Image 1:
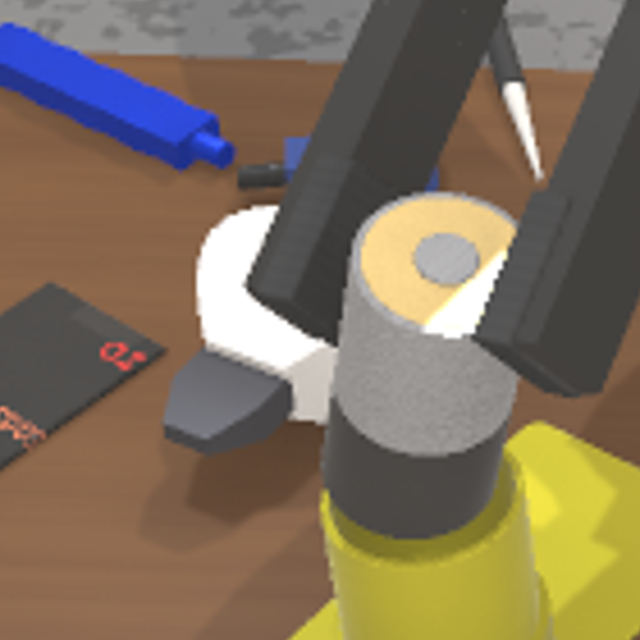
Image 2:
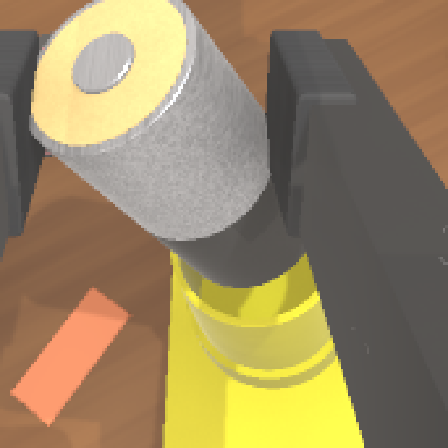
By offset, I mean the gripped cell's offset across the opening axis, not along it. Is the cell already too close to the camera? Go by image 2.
No

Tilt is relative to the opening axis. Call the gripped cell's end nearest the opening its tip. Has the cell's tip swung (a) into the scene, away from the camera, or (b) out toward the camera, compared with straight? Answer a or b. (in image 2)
b

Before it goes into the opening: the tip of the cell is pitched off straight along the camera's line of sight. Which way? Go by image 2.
Toward the lens

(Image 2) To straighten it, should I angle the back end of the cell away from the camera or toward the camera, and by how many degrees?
Toward the camera, 3 degrees

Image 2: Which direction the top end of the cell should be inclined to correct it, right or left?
It should be inclined to the right.
